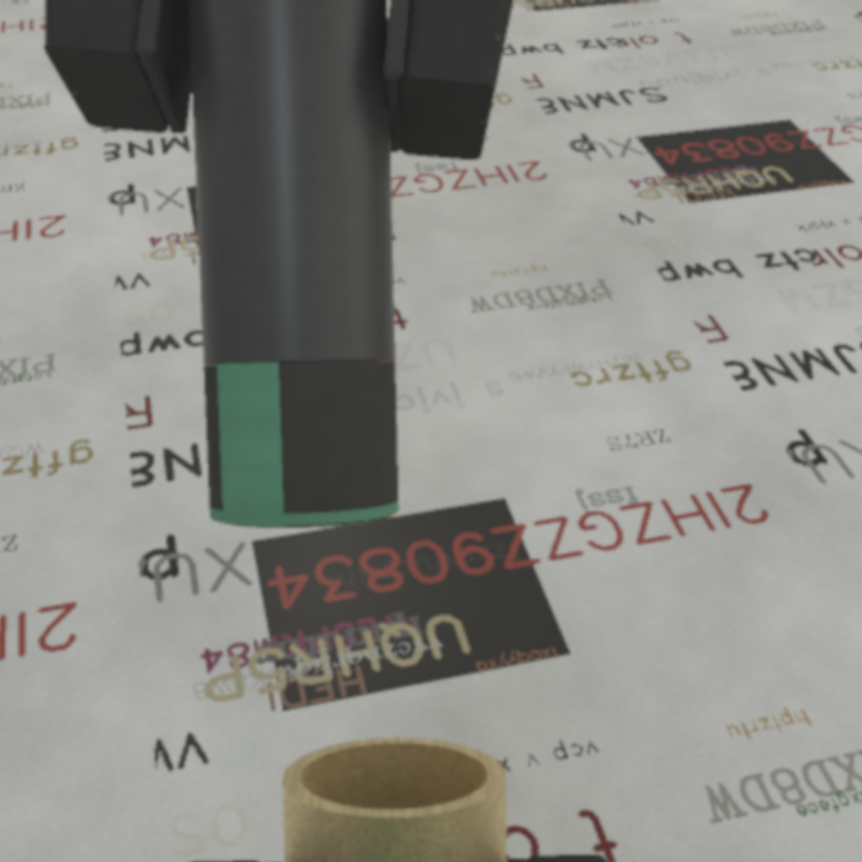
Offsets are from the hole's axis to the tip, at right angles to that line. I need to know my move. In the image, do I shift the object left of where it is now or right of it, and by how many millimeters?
Right of it, 8 mm

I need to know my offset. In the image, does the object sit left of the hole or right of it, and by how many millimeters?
Left of it, 8 mm

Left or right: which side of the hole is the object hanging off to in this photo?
left

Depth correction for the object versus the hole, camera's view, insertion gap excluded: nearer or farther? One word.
farther

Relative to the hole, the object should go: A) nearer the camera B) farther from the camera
B
